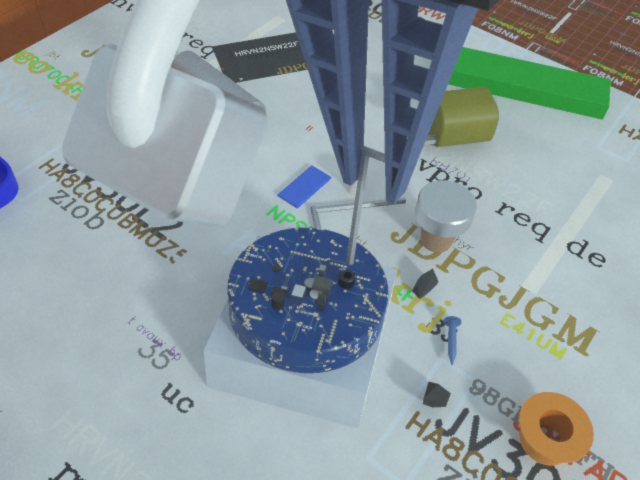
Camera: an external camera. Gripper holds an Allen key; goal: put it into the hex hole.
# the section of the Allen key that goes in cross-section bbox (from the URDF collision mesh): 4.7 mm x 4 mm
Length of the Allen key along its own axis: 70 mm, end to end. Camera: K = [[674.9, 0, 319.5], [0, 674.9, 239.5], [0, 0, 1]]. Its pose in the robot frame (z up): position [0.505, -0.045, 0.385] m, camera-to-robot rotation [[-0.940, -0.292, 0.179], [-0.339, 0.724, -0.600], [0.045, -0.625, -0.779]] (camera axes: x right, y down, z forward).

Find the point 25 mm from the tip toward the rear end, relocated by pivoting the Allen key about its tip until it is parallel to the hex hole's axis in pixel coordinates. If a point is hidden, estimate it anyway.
x=354, y=231
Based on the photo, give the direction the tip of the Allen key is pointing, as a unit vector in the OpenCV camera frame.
[-0.10, 0.83, 0.54]
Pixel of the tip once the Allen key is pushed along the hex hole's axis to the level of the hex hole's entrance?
x=348, y=272
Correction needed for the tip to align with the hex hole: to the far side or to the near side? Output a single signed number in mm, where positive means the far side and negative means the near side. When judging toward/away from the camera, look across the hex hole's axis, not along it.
-2.2
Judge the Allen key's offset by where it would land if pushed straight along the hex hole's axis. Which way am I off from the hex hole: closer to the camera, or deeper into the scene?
Deeper into the scene.
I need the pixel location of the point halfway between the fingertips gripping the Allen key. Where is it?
x=374, y=187
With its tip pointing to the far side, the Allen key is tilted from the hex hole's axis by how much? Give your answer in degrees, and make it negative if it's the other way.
-14
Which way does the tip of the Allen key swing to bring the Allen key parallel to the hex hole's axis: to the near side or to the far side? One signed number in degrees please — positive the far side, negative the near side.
14
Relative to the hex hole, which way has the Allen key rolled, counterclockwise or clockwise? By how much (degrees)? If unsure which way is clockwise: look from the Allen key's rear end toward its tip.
Hard to tell from this view: somewhere between 33 deg clockwise and 4 deg counterclockwise. A closer look or another angle would help.
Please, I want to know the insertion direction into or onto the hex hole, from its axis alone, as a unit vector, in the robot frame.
[-0.01, 0.08, -1.00]
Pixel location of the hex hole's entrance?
x=347, y=275
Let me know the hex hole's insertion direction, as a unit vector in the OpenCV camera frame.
[-0.07, 0.68, 0.73]
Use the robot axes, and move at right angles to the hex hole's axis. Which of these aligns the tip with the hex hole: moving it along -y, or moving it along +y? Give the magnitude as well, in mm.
+y, 2.2 mm
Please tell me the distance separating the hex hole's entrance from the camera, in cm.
37.4 cm
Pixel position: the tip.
x=349, y=262
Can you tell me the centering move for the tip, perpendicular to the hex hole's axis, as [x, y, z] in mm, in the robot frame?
[-0.3, 2.2, 0.2]
